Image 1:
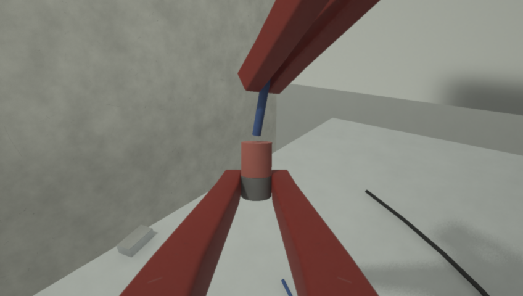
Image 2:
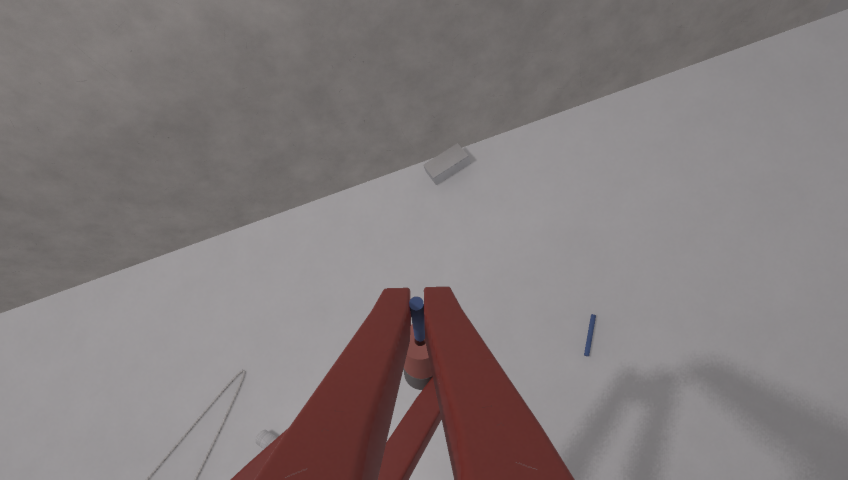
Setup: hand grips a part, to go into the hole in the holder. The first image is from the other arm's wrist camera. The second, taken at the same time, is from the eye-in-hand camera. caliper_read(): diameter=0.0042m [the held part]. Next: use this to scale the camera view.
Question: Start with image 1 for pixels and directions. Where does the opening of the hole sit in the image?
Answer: (256, 142)
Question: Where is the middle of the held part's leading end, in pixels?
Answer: (256, 135)
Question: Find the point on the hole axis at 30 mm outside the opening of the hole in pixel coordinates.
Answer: (257, 78)
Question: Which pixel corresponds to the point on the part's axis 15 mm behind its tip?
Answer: (261, 104)
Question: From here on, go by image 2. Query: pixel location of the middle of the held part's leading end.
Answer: (420, 335)
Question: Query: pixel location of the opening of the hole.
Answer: (420, 340)
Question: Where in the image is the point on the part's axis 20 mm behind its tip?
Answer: (418, 319)
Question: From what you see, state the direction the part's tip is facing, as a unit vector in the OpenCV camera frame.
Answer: [0.02, 0.45, 0.89]
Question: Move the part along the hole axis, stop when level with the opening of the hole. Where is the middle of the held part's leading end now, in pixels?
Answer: (420, 340)
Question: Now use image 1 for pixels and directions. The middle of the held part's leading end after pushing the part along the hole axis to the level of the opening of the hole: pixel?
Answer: (256, 142)
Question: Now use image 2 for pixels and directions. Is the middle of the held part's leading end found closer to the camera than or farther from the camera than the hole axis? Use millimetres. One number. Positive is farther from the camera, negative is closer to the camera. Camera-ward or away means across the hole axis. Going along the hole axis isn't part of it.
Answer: 0.1
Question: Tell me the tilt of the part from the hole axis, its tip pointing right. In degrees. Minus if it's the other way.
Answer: 1
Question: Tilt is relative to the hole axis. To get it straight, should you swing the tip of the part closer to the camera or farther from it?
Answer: closer
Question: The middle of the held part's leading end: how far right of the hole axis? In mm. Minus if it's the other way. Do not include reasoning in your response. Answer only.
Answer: 0.0
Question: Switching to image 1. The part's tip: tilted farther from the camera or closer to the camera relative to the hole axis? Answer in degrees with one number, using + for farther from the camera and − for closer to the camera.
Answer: 11
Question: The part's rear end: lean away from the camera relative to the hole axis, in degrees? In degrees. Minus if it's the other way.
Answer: -11
